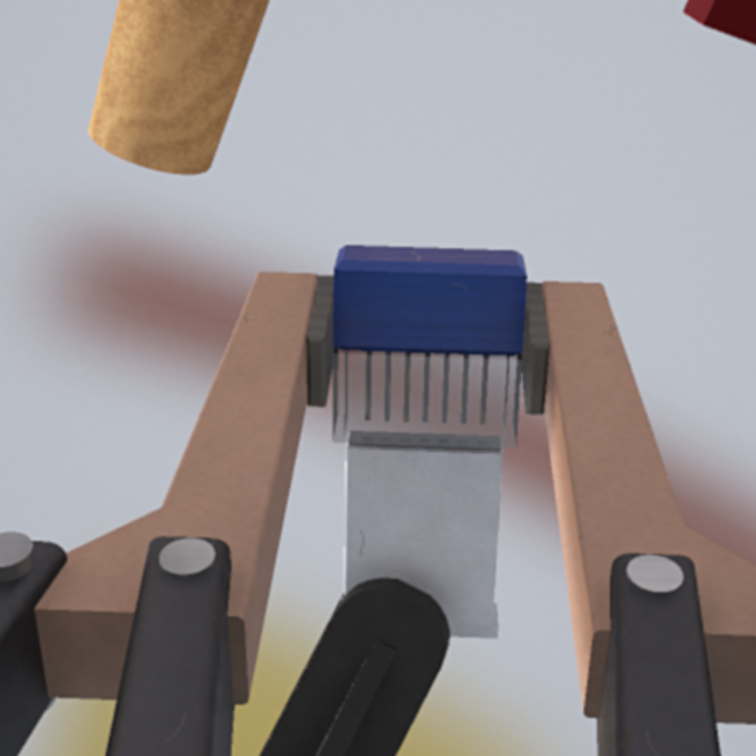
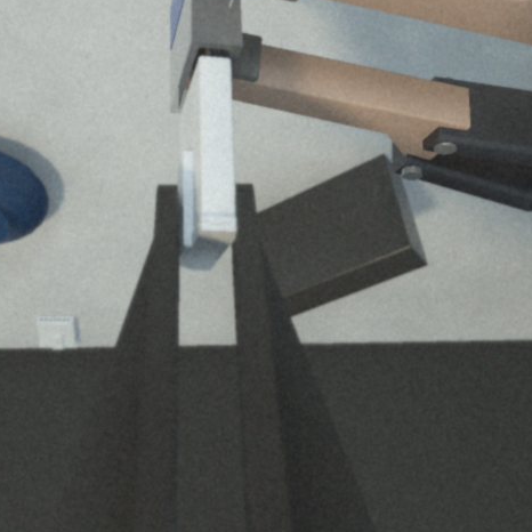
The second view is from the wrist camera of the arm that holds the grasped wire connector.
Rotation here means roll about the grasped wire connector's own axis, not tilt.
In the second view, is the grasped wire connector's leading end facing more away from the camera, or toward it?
Away

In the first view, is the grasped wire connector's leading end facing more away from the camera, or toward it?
Toward

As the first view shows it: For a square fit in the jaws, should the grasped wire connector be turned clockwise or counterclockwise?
Clockwise

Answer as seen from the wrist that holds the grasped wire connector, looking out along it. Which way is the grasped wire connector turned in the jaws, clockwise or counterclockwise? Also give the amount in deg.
Clockwise, 11 degrees

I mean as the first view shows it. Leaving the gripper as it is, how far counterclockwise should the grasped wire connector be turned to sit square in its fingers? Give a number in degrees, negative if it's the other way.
-11
